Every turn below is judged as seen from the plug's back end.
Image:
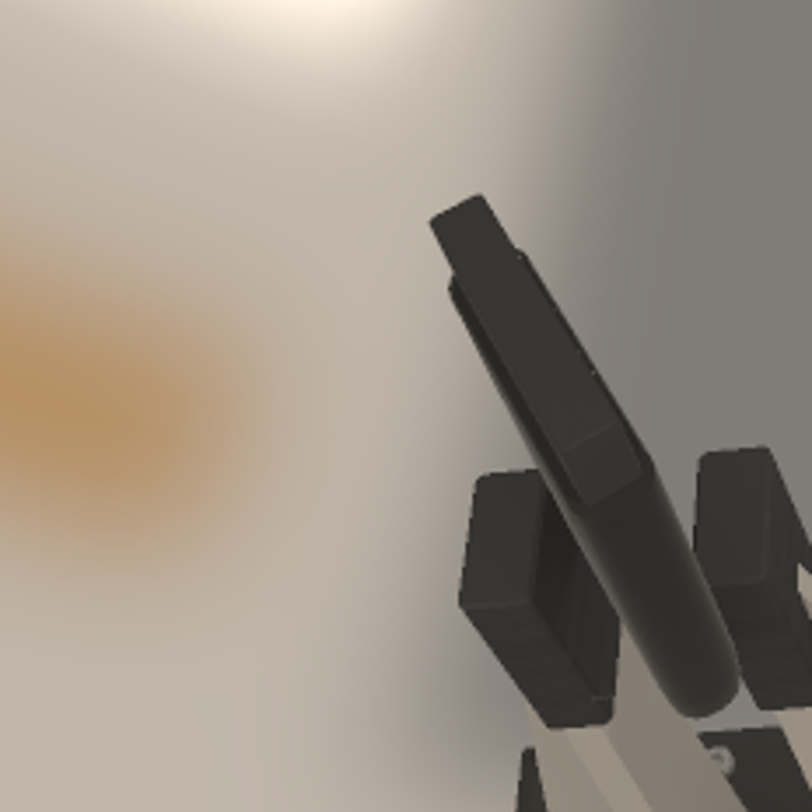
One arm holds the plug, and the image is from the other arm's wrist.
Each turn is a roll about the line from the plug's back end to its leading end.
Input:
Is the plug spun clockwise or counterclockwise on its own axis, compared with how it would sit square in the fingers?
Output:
Clockwise
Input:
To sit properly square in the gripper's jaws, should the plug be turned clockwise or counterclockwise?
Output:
Counterclockwise
